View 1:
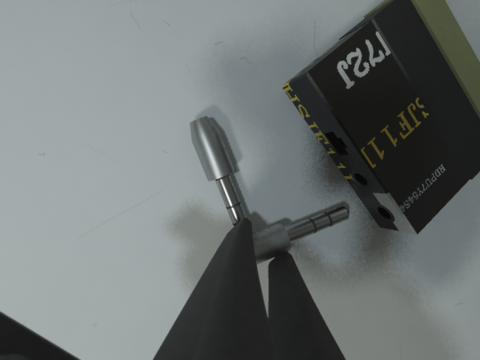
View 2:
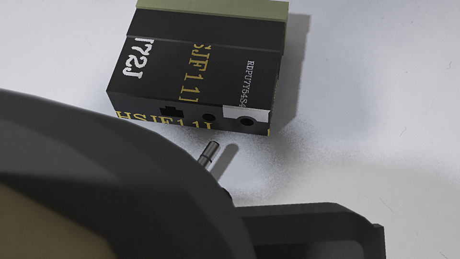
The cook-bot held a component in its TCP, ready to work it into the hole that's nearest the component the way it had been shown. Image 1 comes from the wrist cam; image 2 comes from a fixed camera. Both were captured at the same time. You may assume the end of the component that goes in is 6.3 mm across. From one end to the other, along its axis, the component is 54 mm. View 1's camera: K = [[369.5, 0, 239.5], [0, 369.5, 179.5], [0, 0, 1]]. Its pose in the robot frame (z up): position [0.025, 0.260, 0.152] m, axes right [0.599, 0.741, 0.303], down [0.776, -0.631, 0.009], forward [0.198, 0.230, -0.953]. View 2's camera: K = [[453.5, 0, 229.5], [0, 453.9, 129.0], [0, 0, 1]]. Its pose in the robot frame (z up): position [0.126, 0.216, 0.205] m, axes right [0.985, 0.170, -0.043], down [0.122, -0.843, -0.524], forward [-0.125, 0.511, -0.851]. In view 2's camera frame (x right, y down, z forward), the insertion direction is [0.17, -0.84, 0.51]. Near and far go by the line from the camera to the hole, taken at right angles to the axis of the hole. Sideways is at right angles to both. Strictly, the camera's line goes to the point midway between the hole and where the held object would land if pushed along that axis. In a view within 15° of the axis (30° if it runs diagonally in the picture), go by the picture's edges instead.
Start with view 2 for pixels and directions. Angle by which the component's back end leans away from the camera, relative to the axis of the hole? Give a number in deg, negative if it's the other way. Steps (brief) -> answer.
Tip at (216,143)
10 mm back along its center line: (205,160)
If it were straight, that would be at (212,162)
The difference has a component of 0.8 px away from the camera
At about 0.94 px/mm, that's 0.8 / 0.94 = 0.9 mm
Its back end leans asin(0.9 / 10) = 5° that way, so its tip points toward the camera
So: 5

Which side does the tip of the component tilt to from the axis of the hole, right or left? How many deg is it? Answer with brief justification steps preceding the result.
Tip at (216,143)
10 mm back along its center line: (205,160)
If it were straight, that would be at (212,162)
The difference has a component of 7.3 px left
At about 2.13 px/mm, that's 7.3 / 2.13 = 3.4 mm
Its back end leans asin(3.4 / 10) = 20° that way, so its tip points right
So: right, 20 degrees

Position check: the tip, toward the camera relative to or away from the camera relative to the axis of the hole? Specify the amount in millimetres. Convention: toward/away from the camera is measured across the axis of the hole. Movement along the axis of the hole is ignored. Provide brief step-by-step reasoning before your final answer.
View 2: tip at (216,143), hole at (209,117)
View 1: tip at (346,212), hole at (360,179)
Let g be the gap along the axis, d the offset away from view 2's camera, and s the offset to the right in view 2
s ≈ 6.3 mm
In view 2 it looks 11.6 mm out along the axis: 0.85 g + 0.52 d - 0.01 s = 11.6
In view 1 it looks 5.7 mm across the axis (down is positive): -0.58 d + 0.81 s = 5.7
Solving: g = 14.4 mm, d = -1.0 mm
So: toward, 1.0 mm

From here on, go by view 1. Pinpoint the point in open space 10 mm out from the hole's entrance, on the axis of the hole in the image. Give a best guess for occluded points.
(345,194)

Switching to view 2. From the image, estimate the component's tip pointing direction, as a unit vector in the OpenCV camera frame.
[0.51, -0.75, 0.42]

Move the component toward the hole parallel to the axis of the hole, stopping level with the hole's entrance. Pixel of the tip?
(221,119)

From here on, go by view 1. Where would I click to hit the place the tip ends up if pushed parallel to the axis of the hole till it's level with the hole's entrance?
(368,190)
